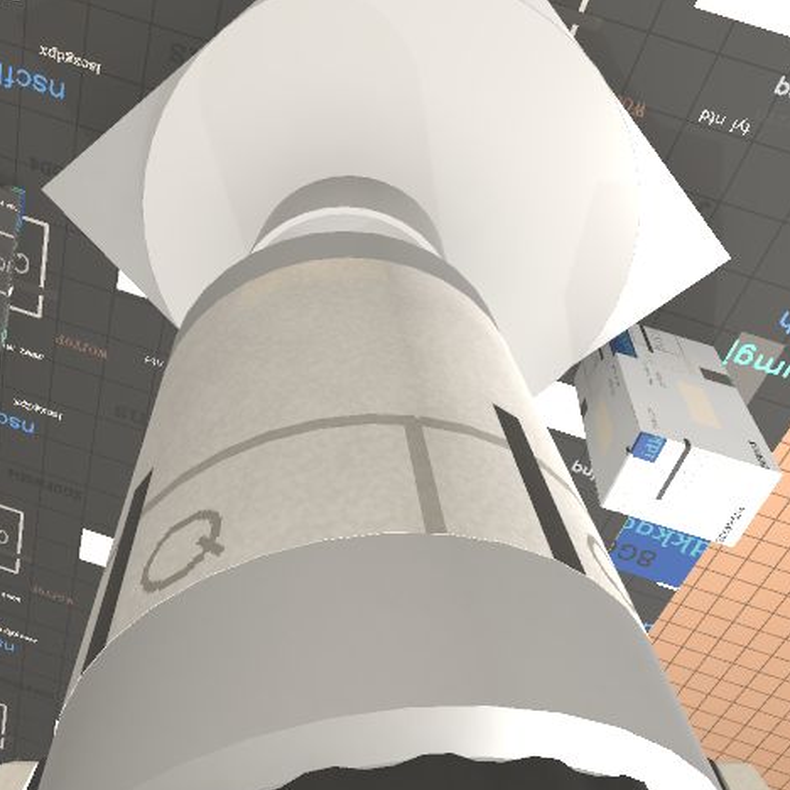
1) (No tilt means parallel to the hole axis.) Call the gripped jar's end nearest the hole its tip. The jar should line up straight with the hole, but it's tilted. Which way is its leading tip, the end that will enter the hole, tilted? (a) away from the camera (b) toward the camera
b
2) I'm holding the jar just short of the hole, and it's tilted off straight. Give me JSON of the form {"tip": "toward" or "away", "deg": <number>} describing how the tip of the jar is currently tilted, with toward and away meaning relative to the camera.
{"tip": "toward", "deg": 5}
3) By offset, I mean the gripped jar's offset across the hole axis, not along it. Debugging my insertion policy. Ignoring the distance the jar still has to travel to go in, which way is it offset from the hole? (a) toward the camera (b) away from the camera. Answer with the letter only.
a
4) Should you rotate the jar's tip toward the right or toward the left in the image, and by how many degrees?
Toward the right, 6°
